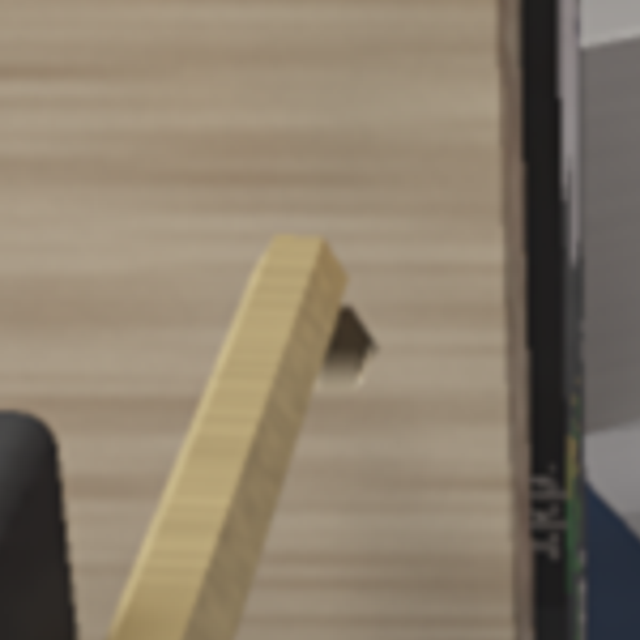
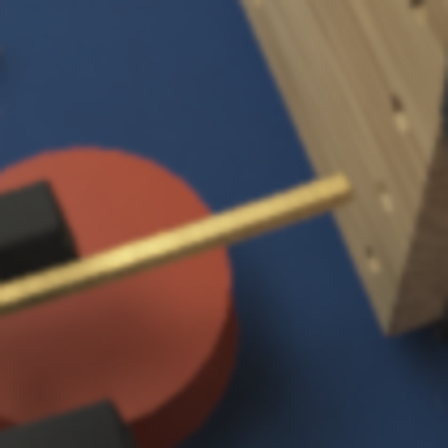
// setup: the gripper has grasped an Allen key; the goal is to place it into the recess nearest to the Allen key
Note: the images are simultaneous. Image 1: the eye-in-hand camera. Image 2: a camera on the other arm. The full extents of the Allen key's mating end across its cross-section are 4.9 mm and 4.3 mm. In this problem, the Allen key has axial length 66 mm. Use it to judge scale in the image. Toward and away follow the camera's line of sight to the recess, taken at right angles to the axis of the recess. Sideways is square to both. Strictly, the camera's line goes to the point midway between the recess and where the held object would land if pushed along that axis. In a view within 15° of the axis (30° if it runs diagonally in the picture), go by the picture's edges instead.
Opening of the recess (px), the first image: (327, 347)
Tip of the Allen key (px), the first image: (301, 273)
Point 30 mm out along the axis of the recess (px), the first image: (243, 586)
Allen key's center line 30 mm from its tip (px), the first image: (205, 540)
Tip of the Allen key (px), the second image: (348, 187)
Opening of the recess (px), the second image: (384, 195)
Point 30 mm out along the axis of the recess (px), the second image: (201, 254)
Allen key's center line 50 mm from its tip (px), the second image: (29, 292)
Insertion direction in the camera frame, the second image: [0.95, -0.28, 0.16]
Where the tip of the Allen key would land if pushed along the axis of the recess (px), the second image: (387, 174)
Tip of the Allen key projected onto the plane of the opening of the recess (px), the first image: (318, 233)
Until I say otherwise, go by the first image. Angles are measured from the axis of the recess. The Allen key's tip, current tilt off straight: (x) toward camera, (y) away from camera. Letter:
x
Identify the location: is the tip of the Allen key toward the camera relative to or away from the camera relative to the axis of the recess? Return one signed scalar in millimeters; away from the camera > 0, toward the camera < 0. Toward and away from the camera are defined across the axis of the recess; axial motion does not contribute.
-5.9
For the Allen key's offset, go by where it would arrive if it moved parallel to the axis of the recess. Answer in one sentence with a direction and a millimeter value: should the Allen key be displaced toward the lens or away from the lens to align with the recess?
It should be displaced 5.9 mm away from the lens.
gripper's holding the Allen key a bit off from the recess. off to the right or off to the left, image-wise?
to the left
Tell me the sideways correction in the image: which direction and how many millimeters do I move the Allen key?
Right, 2.6 mm
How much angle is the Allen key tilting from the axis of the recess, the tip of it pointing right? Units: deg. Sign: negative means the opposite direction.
-1
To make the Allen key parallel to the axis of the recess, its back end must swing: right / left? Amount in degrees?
Left, 1°
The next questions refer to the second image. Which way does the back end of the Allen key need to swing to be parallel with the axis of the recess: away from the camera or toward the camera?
Toward
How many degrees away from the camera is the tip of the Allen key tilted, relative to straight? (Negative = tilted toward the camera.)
-2°
